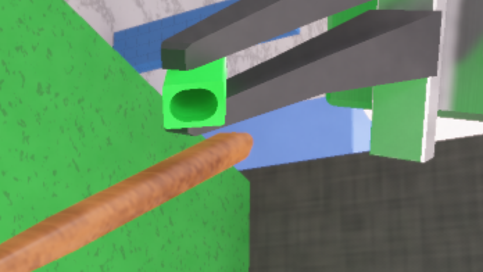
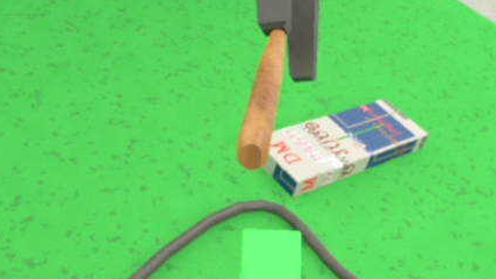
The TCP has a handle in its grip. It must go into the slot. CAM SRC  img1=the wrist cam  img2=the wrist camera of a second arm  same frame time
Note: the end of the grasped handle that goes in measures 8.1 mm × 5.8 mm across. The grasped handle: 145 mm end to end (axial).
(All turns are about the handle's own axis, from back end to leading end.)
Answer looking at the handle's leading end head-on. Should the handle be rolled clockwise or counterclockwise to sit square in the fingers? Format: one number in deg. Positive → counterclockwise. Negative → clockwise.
26.5

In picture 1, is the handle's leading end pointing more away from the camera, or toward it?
away

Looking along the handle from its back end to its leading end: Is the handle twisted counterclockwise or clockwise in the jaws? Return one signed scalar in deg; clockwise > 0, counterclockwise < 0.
-26.5

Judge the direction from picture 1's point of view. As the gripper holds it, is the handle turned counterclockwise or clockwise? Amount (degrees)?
counterclockwise, 26.5 degrees

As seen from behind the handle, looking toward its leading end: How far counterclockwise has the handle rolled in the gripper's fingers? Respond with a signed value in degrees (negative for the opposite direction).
26.5
